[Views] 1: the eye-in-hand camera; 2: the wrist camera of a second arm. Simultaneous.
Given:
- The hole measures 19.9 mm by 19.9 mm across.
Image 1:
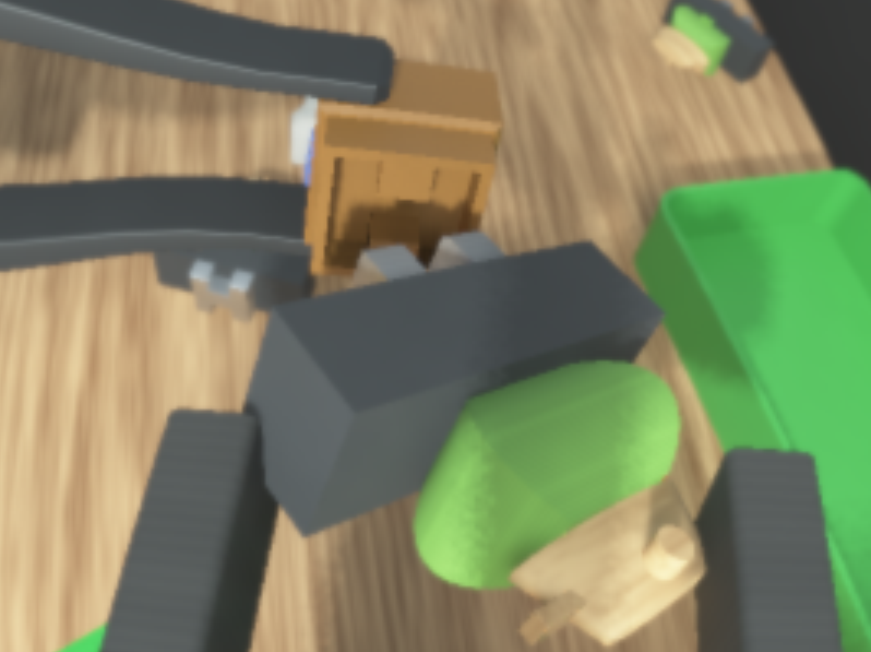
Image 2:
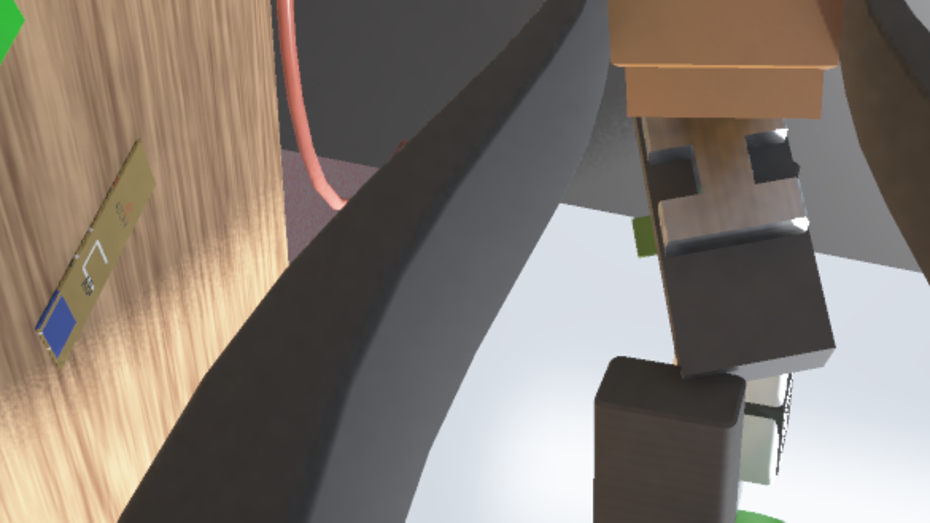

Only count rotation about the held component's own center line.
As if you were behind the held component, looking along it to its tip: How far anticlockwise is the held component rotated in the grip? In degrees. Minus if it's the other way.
-26
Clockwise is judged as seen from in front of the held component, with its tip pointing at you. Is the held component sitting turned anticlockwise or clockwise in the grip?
Anticlockwise
